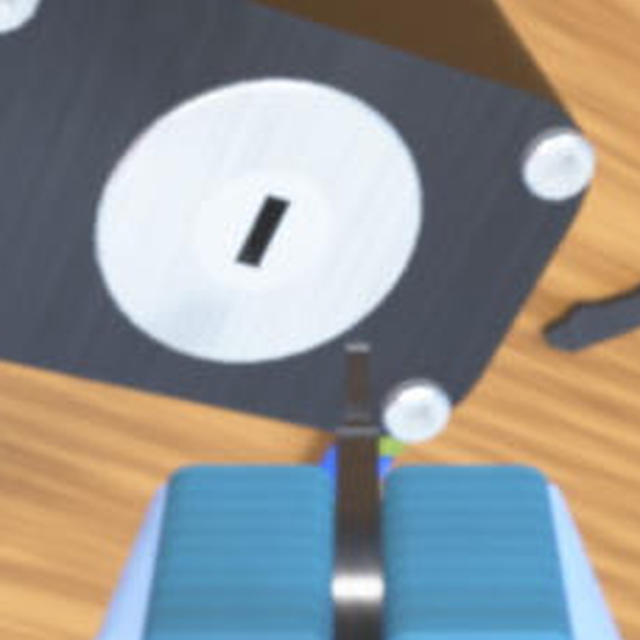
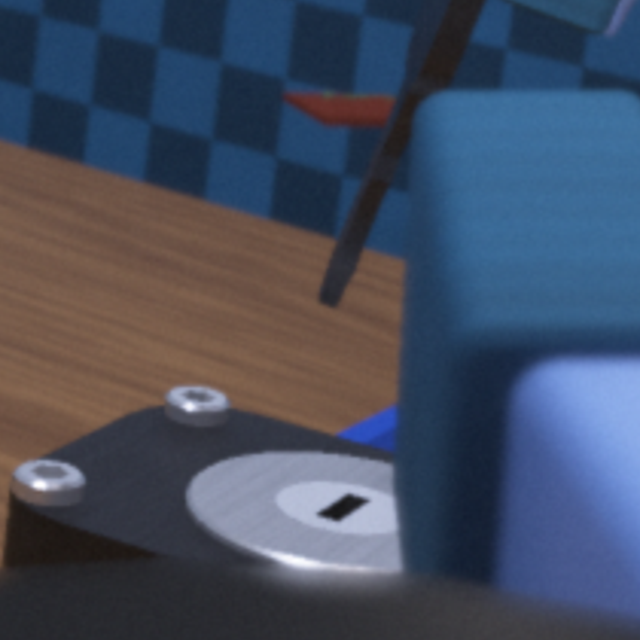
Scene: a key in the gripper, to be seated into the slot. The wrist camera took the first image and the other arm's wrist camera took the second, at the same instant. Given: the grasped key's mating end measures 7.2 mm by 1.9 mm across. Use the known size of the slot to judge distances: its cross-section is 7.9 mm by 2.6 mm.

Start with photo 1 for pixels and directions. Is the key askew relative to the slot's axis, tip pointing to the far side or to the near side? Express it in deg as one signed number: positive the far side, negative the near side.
13
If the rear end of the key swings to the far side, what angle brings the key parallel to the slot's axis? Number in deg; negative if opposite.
13
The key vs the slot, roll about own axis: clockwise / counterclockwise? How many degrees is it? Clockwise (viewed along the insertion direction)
Counterclockwise, 25 degrees
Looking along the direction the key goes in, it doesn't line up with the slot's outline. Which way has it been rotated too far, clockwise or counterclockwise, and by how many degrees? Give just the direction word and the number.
counterclockwise 25
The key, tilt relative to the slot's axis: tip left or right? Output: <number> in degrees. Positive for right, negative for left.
11
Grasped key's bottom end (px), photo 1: [357, 354]
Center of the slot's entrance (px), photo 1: [262, 231]
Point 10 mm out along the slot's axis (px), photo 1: [285, 293]
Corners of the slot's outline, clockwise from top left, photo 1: [266, 193], [292, 200], [258, 269], [232, 262]
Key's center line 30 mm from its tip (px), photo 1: [357, 561]
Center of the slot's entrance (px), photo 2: [343, 507]
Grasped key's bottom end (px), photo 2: [327, 301]
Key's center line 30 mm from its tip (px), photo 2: [443, 22]
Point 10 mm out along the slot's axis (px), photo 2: [356, 409]
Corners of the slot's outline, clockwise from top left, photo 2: [314, 515], [348, 493], [372, 500], [338, 522]
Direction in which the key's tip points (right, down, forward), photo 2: [-0.33, 0.89, 0.33]
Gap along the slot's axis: 20.4 mm
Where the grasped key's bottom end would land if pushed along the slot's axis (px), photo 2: [302, 503]
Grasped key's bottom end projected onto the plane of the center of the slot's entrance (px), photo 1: [305, 224]
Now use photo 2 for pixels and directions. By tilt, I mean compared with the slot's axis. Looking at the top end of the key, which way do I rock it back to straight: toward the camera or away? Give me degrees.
Away from the camera, 8°
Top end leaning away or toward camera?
toward
